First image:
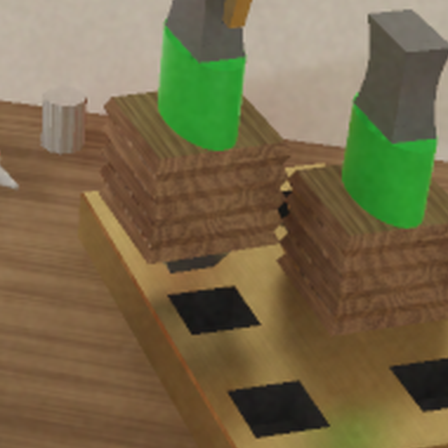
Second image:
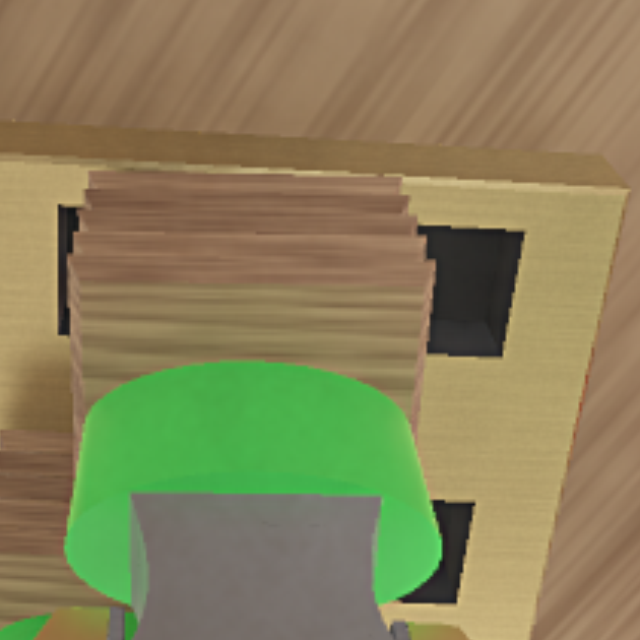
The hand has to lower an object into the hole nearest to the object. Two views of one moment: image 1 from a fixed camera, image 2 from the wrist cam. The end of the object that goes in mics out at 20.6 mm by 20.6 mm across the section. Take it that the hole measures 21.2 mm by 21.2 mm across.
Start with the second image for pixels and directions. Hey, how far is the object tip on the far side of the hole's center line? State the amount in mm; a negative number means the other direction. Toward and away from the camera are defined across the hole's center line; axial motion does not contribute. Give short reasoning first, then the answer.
The second image: leading end at (238, 277), hole at (128, 275)
The first image: leading end at (183, 258), hole at (213, 309)
Let g be the gap along the axis, d the offset away from the second image's camera, and s the offset to the right in the second image
s ≈ 16.2 mm
In the second image it looks -1.9 mm out along the axis: 0.39 g + 0.92 d - 0.09 s = -1.9
In the first image it looks 14.1 mm out along the axis: 0.83 g + 0.24 d + 0.51 s = 14.1
Solving: g = 8.2 mm, d = -3.9 mm
Answer: -3.9
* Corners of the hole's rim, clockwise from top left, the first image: (166, 294), (234, 285), (261, 325), (191, 335)
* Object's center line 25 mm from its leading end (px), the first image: (190, 184)
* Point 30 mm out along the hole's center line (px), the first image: (223, 221)
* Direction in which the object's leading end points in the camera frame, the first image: [-0.01, 0.82, 0.57]
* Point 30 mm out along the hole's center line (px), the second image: (117, 363)
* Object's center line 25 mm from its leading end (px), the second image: (242, 352)
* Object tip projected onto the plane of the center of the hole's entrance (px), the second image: (237, 255)
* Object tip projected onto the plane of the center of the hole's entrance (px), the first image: (181, 281)
